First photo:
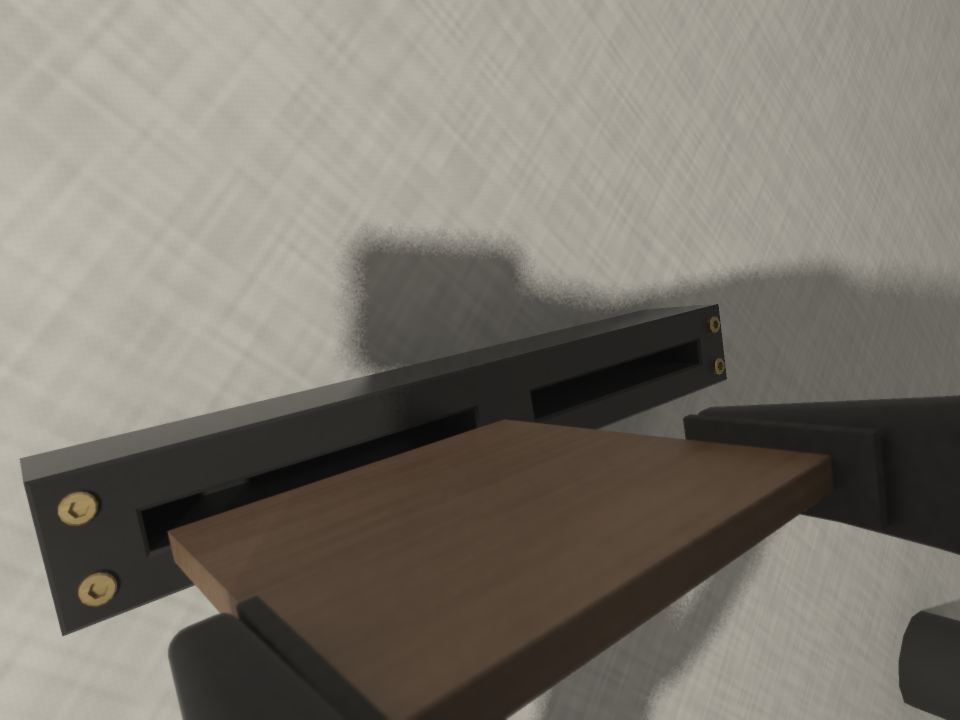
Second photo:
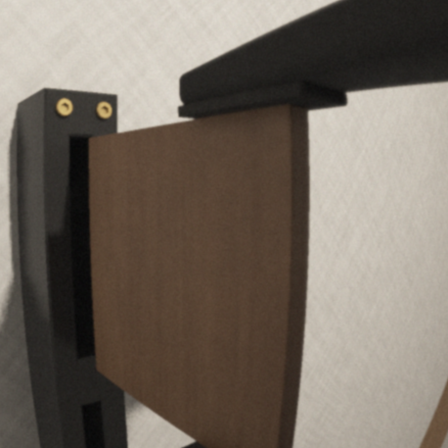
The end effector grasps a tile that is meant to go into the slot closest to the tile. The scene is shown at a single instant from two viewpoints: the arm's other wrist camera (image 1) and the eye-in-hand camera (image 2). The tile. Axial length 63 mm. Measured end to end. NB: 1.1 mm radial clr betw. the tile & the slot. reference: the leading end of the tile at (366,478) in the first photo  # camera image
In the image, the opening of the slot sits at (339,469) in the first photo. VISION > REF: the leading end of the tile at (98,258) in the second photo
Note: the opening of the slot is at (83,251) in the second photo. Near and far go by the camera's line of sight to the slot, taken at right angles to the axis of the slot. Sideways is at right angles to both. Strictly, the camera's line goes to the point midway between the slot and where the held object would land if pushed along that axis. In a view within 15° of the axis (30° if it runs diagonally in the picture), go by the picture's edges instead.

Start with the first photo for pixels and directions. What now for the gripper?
It's lined up and straight, so guide it straight in.
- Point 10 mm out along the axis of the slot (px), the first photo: (363,477)
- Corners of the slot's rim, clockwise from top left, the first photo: (141,511), (475,409), (480,439), (151,552)
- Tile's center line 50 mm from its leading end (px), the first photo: (574,543)
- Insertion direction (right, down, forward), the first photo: [-0.60, 0.00, 0.80]
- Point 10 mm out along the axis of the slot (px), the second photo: (98,257)
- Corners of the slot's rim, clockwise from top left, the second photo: (70,136), (91,137), (98,355), (78,359)
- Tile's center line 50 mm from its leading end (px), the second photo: (234,302)
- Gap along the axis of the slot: 10.2 mm
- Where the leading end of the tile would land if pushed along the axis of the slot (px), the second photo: (82,253)
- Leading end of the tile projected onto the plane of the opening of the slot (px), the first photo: (341,470)

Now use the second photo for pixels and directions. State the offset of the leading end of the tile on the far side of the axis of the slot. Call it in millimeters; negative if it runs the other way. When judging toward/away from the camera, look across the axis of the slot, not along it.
-0.1
